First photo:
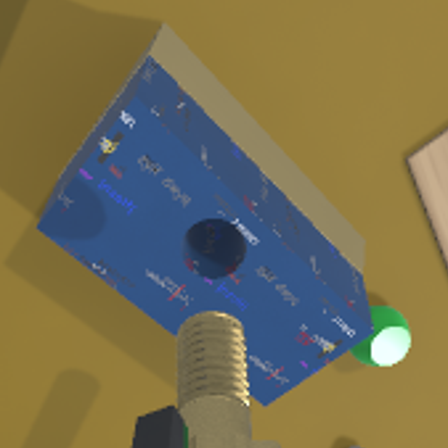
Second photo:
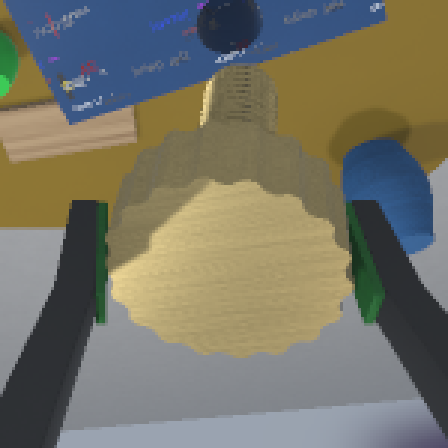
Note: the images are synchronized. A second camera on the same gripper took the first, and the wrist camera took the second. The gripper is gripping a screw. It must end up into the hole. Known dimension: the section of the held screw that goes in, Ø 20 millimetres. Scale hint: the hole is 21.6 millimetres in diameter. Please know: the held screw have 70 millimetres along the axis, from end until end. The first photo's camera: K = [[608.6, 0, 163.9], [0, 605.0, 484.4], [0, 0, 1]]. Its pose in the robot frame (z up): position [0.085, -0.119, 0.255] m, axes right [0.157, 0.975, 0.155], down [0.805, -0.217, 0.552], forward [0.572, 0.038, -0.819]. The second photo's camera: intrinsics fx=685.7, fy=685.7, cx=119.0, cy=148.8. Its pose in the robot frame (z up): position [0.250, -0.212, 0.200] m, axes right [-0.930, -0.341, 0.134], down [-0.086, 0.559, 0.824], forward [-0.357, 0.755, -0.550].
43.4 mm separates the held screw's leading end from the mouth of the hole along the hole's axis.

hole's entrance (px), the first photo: (213, 249)
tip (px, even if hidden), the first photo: (210, 334)
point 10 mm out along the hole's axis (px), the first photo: (212, 265)
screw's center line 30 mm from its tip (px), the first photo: (213, 418)
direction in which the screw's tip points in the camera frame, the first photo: [0.01, -0.87, 0.50]
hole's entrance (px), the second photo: (229, 23)
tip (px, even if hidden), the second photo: (240, 93)
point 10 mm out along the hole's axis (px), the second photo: (233, 38)
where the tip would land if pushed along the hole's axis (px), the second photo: (221, 23)
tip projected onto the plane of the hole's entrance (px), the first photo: (216, 256)

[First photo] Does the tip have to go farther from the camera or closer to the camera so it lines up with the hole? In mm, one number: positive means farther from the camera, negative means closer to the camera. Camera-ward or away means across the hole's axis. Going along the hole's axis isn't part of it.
-2.3

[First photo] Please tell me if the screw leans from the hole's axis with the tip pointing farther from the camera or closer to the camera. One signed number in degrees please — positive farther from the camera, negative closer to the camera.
-10

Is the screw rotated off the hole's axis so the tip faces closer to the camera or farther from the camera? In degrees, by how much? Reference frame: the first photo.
closer, 10°

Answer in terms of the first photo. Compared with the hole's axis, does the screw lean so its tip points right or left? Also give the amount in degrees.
left, 4°

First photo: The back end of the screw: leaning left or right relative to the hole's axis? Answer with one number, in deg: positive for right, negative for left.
4
